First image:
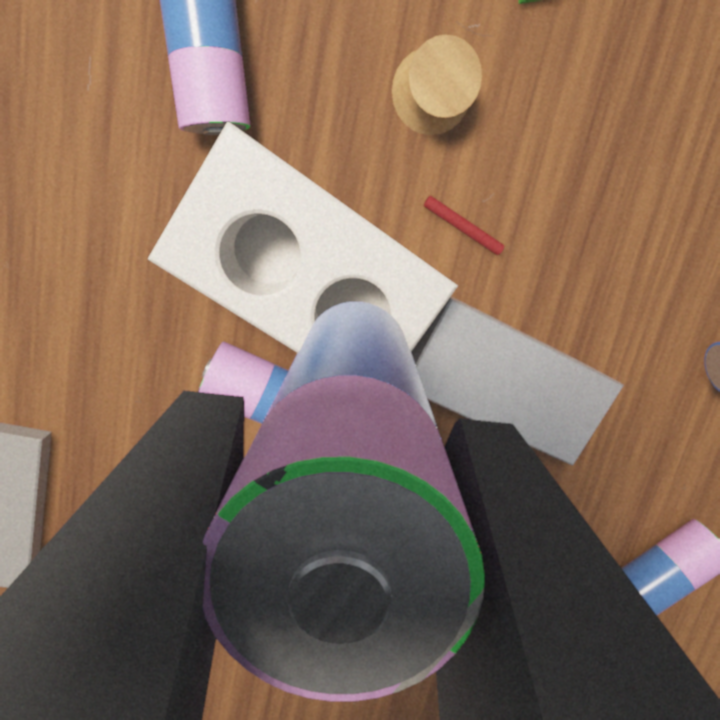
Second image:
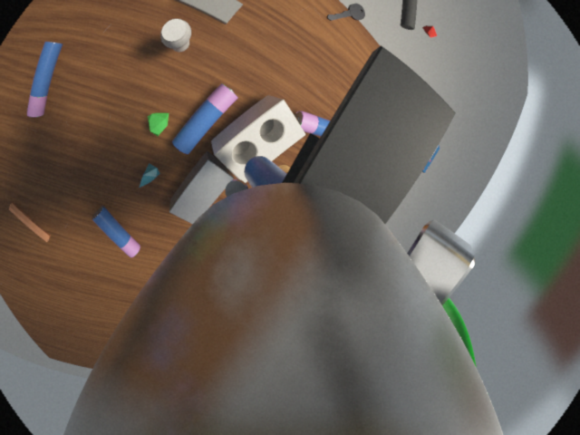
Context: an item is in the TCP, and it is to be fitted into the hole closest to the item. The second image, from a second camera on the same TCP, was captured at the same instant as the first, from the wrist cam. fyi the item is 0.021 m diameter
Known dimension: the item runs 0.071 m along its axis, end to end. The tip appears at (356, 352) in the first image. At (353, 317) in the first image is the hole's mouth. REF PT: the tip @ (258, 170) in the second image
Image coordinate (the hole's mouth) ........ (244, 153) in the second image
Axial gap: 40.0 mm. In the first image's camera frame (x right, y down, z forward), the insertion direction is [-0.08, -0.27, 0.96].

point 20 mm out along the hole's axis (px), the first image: (358, 332)
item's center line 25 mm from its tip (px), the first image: (353, 391)
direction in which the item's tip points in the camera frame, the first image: [0.00, -0.26, 0.96]
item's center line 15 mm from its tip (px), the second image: (265, 177)
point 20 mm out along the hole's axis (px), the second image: (250, 161)
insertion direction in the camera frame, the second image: [-0.39, -0.59, 0.71]
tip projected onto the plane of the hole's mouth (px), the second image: (245, 151)
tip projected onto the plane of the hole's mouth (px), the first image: (345, 316)

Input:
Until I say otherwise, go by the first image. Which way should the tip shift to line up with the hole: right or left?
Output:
right

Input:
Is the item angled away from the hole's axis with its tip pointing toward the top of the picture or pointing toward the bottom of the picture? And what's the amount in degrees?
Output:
0°

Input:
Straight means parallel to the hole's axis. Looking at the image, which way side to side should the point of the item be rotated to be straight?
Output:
Left

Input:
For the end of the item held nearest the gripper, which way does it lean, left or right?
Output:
left
